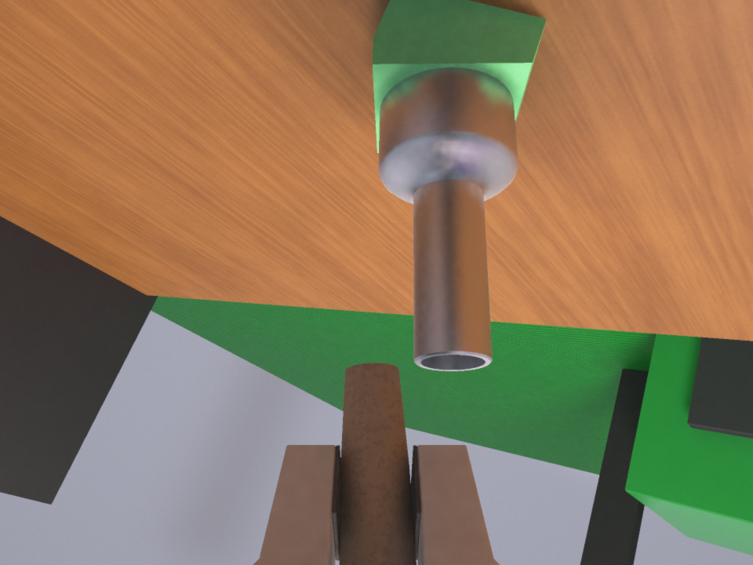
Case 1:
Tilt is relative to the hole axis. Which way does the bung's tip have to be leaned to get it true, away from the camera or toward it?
Toward
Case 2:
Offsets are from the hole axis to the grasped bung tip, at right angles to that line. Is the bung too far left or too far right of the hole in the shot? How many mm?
Left, 18 mm
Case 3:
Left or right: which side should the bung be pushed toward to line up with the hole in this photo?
right
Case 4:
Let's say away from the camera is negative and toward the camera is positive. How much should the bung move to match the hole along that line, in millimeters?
-3 mm
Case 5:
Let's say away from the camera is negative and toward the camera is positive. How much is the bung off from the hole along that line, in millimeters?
+3 mm
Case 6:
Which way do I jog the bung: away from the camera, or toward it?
away
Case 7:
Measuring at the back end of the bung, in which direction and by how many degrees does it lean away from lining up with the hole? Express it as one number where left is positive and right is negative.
-3°
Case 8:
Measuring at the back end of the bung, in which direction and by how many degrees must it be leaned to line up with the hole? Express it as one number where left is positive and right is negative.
+3°
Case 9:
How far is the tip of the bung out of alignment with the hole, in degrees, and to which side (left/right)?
3 degrees, left
